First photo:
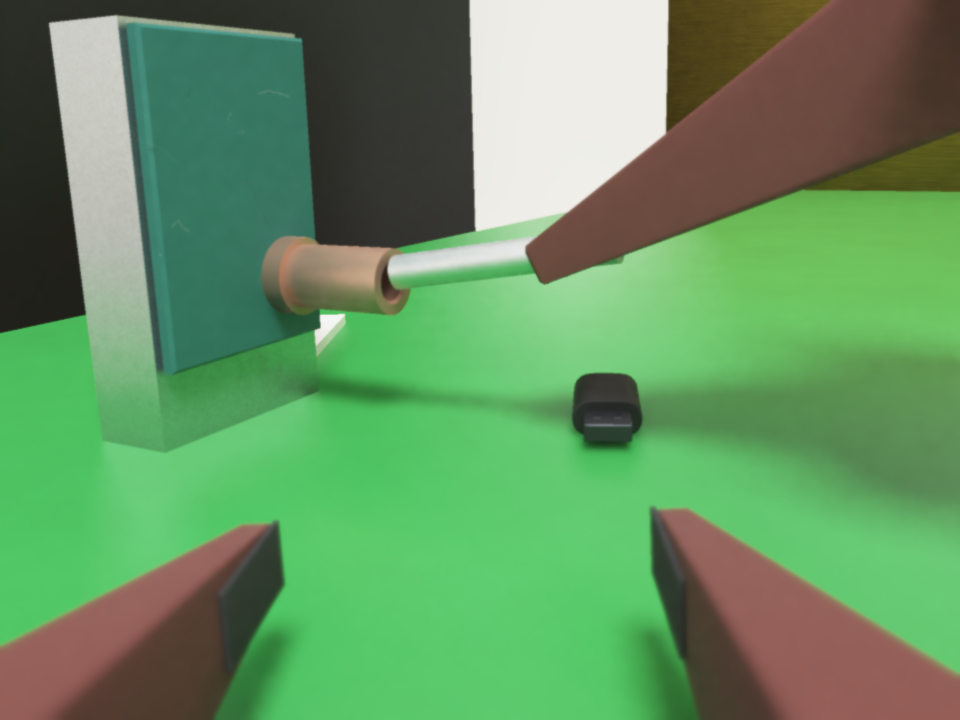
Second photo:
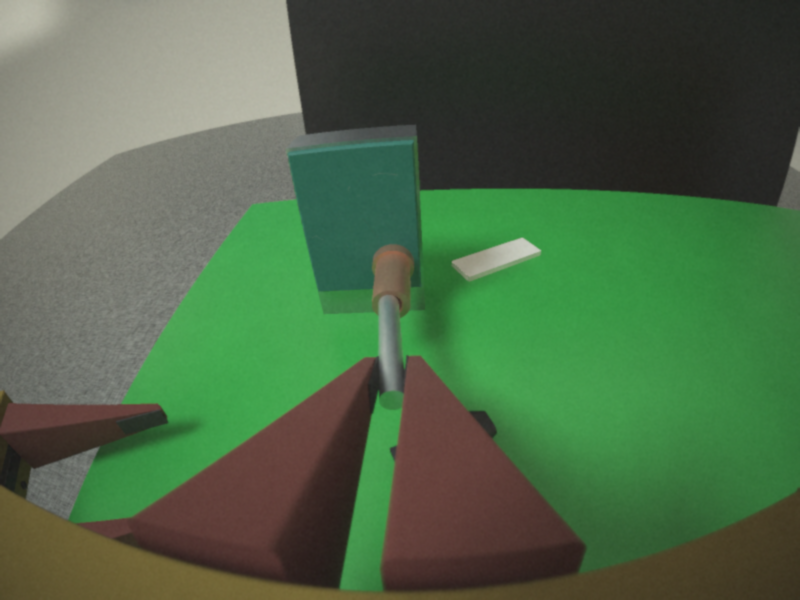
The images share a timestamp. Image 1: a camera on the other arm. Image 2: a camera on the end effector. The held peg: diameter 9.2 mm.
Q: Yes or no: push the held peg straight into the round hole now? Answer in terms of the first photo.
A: No. Swing the held peg's rear end 9.2° down in the image and 2.5° closer to the camera, pivoting on its leading end. Shift the held peg 2.6 mm down in the image and 1.4 mm farther from the camera. Then slide it straight in.

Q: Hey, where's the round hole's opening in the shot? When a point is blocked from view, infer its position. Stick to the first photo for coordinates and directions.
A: (393, 282)

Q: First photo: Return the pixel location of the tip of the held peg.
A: (397, 272)

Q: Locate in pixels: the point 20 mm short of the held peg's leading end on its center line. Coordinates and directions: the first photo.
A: (463, 264)

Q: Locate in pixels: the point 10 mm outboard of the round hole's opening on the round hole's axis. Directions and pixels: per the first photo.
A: (424, 284)

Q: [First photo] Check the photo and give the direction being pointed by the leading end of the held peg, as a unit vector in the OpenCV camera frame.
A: [-0.90, 0.07, 0.44]

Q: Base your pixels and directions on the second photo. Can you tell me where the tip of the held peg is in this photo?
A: (388, 303)

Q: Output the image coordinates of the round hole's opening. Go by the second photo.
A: (391, 305)

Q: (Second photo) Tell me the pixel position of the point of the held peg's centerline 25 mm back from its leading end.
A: (389, 335)

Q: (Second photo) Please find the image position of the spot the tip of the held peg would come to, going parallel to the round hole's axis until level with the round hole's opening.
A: (388, 300)

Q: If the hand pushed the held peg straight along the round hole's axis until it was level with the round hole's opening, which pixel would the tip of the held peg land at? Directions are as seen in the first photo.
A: (391, 272)

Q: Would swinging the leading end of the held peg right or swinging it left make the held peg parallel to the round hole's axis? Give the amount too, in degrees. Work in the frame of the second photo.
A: 3.0° right

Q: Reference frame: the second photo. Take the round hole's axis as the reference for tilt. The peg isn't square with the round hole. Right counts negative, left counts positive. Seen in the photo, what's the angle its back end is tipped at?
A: -3.0°
